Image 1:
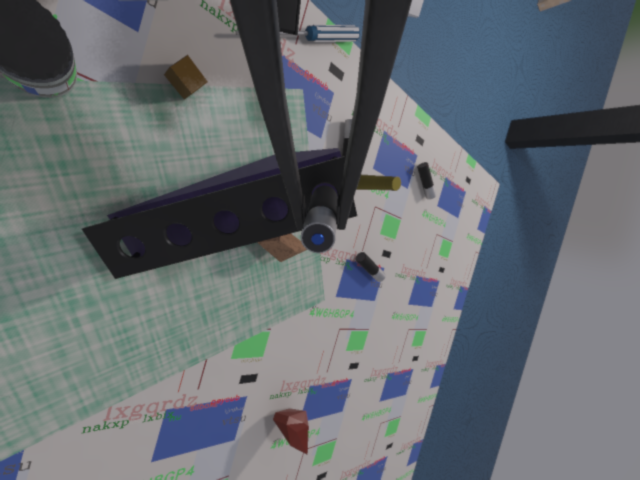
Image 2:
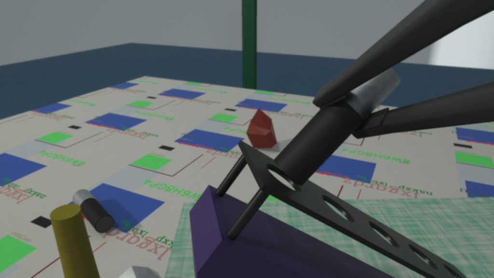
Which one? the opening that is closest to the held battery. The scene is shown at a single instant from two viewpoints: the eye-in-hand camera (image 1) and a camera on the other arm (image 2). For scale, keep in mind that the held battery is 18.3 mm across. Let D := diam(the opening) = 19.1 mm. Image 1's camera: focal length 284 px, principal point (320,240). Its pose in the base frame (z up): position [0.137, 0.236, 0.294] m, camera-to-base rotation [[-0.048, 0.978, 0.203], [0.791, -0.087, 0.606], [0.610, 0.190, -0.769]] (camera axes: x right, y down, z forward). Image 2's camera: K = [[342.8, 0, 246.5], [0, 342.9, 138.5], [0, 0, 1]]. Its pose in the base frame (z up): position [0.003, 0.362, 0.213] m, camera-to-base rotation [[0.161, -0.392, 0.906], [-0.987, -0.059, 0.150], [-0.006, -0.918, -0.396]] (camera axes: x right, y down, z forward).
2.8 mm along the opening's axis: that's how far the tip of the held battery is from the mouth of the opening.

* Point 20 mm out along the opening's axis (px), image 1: (326,204)
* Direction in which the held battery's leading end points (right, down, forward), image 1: [0.07, -0.46, 0.89]
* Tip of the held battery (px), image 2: (287,172)
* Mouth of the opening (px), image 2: (283,177)
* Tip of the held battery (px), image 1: (324,197)
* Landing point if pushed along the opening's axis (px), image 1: (324,196)
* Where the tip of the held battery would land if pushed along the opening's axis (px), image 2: (284,177)

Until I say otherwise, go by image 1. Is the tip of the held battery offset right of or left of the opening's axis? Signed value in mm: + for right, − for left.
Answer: -0.3

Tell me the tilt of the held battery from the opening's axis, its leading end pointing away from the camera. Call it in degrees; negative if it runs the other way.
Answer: -1.2
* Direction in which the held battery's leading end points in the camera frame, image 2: [-0.66, 0.74, 0.14]

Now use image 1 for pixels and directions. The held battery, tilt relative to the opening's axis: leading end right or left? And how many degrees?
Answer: Right, 7.1 deg

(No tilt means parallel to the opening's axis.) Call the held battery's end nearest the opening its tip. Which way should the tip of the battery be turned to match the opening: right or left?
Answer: Left
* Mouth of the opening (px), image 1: (324,196)
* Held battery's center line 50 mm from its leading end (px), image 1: (319,226)
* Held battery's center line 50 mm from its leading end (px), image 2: (361,94)
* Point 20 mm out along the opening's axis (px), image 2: (308,144)
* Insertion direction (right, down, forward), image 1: [-0.05, -0.42, 0.91]

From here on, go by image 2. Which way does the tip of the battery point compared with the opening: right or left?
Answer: Left

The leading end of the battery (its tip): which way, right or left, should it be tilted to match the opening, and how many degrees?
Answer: Right, 5.5°

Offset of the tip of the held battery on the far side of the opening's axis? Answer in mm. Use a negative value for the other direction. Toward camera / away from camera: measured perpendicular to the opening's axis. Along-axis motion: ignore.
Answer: 0.1
